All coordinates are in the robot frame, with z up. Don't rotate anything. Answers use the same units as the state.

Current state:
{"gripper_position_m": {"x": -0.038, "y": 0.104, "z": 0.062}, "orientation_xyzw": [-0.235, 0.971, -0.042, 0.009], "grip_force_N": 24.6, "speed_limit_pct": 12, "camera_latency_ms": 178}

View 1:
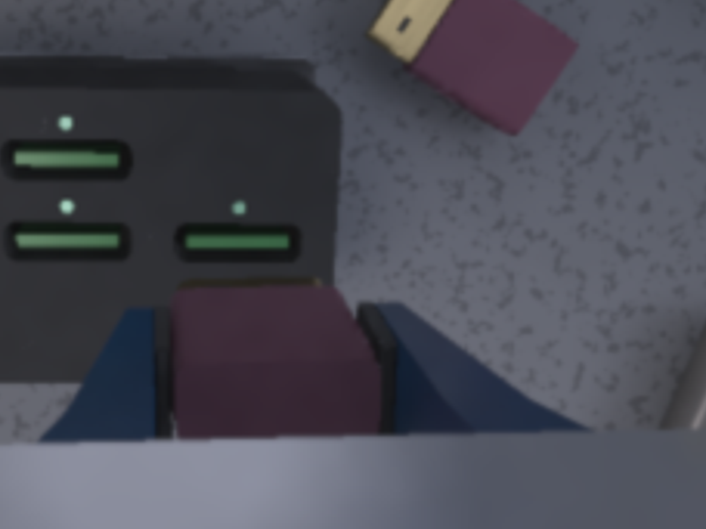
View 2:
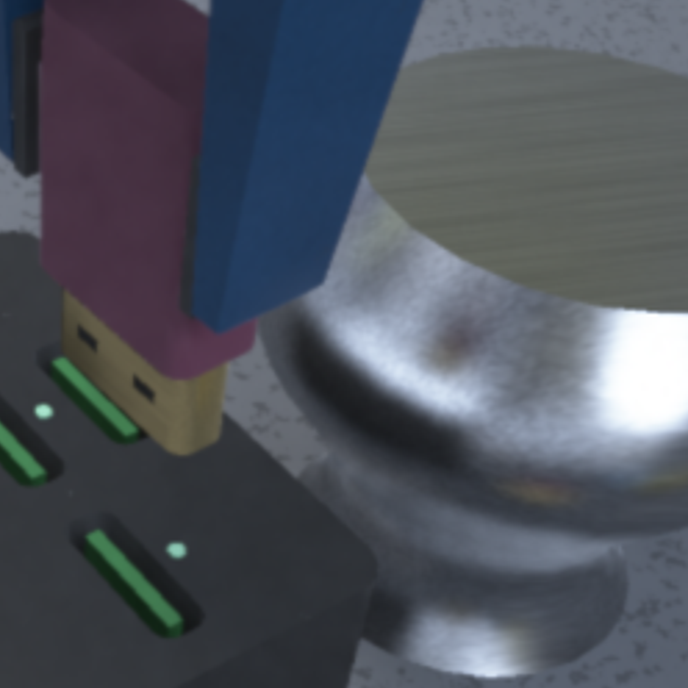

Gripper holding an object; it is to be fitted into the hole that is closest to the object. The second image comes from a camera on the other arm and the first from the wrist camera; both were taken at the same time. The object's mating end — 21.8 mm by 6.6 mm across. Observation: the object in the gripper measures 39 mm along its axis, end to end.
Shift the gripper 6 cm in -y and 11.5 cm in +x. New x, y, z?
{"x": 0.077, "y": 0.044, "z": 0.062}
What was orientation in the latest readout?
[-0.235, 0.971, -0.042, 0.009]
